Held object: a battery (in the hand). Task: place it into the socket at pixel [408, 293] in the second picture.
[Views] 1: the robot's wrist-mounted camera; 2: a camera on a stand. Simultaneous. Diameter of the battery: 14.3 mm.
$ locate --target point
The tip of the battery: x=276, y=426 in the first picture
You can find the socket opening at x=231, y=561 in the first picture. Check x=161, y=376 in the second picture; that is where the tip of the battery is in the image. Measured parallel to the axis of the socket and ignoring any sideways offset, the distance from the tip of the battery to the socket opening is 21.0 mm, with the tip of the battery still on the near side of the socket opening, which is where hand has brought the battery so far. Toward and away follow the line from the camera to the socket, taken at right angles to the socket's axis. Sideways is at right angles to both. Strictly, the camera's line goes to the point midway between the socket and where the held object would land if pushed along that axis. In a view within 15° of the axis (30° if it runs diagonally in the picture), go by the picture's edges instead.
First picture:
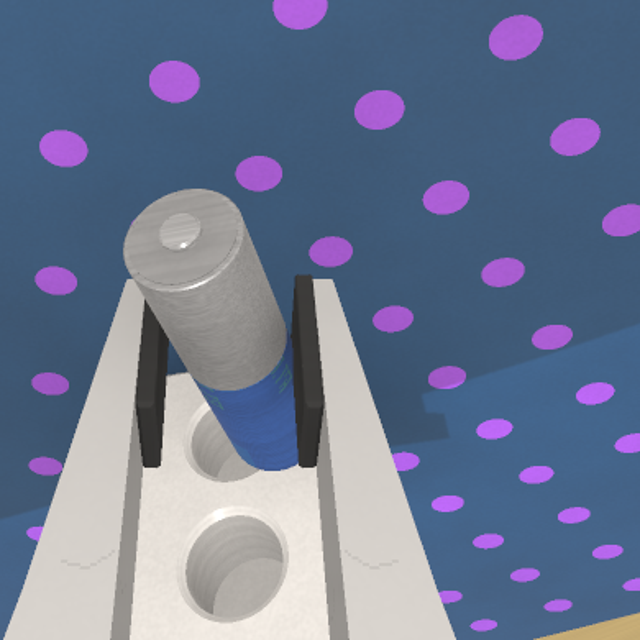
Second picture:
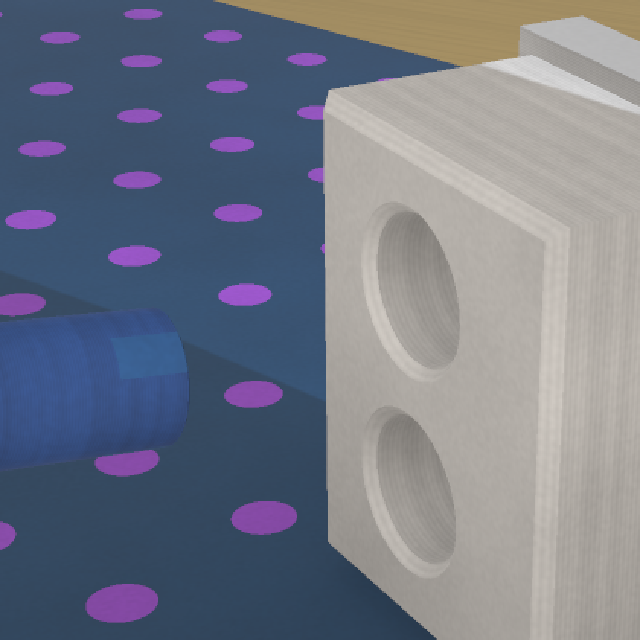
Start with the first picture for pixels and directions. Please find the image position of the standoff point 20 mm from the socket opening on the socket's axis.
x=195, y=499

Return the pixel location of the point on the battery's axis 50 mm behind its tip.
x=181, y=235

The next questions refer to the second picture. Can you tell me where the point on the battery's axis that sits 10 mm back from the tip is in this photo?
x=65, y=388

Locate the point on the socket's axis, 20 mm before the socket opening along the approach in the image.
x=227, y=338

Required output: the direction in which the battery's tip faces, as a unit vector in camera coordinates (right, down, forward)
[0.76, -0.07, 0.64]

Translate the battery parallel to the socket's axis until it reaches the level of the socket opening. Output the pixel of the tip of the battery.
x=344, y=329

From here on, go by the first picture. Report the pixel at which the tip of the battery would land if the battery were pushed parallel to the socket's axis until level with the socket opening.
x=306, y=495

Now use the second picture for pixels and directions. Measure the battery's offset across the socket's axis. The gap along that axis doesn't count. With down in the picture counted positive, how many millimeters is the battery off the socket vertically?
2 mm

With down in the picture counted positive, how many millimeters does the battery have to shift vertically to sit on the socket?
-2 mm

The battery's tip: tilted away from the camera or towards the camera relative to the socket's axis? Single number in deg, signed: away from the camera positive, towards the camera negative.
3

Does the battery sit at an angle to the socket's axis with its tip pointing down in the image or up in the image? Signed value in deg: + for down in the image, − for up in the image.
7

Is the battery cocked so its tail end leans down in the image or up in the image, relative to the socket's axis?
up

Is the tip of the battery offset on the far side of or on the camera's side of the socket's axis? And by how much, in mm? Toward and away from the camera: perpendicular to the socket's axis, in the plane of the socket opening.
far side, 16 mm

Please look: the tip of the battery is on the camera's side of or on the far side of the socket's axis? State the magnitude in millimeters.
far side, 16 mm

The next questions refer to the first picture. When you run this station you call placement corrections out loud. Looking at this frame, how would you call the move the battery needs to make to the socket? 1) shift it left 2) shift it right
1

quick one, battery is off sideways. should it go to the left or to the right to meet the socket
to the left
